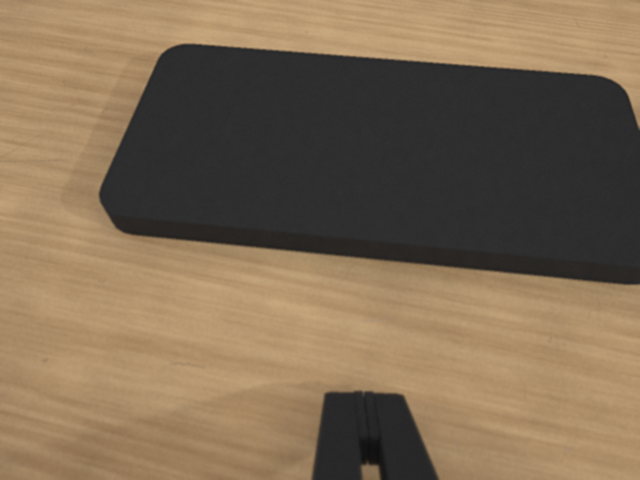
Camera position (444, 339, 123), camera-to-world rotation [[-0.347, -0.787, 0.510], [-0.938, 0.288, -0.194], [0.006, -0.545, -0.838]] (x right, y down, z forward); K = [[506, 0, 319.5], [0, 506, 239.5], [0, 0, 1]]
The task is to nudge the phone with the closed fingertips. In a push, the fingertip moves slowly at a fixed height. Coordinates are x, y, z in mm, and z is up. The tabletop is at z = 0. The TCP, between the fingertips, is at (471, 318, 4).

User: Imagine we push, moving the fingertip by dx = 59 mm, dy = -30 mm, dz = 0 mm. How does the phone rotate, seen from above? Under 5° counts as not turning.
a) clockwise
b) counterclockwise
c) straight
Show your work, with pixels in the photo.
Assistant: The push goes from (362, 403) to (377, 183).
In the photo, it goes mostly up.
The center of mass is at (381, 148).
The push's line passes through the center of mass.
Pushing up, through the center of mass, slides it with almost no turn.
Answer: c
